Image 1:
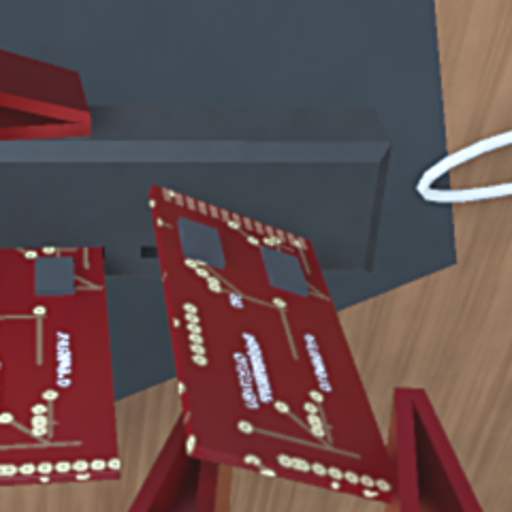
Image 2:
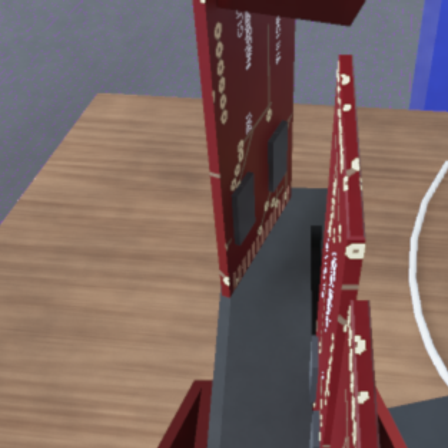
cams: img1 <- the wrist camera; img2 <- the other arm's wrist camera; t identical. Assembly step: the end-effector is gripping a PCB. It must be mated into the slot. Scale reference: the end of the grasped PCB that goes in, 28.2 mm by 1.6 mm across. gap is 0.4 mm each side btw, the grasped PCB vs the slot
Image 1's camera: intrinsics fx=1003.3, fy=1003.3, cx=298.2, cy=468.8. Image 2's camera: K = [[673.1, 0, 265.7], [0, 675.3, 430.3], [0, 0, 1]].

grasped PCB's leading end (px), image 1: [232, 216]
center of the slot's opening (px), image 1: [223, 250]
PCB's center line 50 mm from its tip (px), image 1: [284, 413]
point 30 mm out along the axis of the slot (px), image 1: [248, 352]
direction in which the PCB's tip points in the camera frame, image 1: [-0.18, -0.68, 0.71]
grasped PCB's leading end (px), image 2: [258, 244]
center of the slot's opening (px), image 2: [317, 277]
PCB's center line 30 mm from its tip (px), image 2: [253, 91]
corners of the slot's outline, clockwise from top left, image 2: [310, 225], [322, 225], [324, 335], [311, 335]
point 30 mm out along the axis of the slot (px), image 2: [326, 142]
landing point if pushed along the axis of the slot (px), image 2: [259, 277]
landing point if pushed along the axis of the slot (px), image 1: [225, 191]
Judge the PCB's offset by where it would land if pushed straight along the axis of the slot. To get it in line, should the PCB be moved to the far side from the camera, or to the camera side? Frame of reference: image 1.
To the far side from the camera, 11.0 mm.
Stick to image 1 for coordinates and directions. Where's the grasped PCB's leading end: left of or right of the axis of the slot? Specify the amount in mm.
right, 2.8 mm
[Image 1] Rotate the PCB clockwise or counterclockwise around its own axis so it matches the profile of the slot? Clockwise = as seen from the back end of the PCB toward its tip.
counterclockwise
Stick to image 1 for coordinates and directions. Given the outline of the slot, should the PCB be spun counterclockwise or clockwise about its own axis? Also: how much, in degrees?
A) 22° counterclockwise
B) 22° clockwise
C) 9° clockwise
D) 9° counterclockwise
A
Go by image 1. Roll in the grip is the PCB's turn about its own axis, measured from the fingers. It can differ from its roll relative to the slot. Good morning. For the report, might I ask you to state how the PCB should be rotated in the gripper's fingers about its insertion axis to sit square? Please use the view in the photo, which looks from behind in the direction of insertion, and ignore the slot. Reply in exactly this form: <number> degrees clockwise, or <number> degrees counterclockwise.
26 degrees counterclockwise
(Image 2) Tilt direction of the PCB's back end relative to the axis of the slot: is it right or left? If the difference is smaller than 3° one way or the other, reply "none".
none
